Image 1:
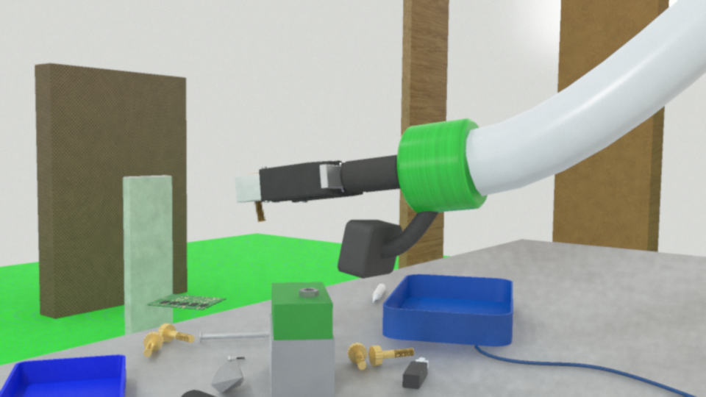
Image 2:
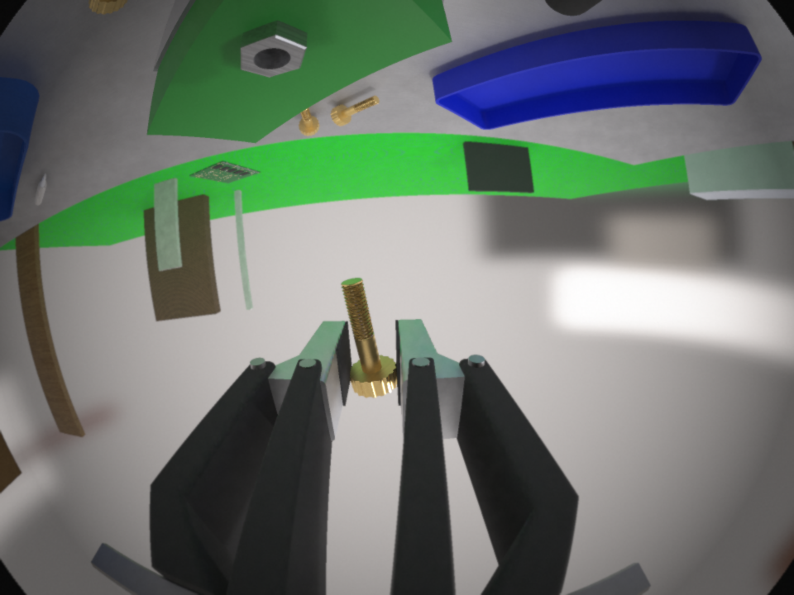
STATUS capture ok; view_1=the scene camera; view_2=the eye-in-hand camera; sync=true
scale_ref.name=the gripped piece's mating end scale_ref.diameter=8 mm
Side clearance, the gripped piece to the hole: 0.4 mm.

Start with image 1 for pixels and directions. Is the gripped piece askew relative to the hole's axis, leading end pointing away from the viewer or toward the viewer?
toward
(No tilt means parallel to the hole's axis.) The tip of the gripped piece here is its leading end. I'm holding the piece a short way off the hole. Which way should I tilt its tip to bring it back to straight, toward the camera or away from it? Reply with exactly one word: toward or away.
away
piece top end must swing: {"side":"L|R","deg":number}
{"side":"R","deg":11}
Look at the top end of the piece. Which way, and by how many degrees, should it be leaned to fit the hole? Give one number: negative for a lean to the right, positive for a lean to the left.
-11°
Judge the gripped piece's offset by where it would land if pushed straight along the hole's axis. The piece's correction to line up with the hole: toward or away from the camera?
Toward
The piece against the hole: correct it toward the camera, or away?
toward the camera
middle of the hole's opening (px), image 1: (308, 289)
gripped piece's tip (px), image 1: (261, 221)
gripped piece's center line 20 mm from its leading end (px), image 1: (257, 199)
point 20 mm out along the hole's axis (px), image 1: (309, 267)
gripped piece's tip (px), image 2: (351, 281)
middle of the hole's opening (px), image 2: (271, 59)
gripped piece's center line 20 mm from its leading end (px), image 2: (363, 332)
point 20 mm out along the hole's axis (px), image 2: (268, 131)
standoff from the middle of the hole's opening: 58.0 mm
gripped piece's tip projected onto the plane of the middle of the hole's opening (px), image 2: (338, 121)
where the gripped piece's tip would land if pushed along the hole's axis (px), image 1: (261, 286)
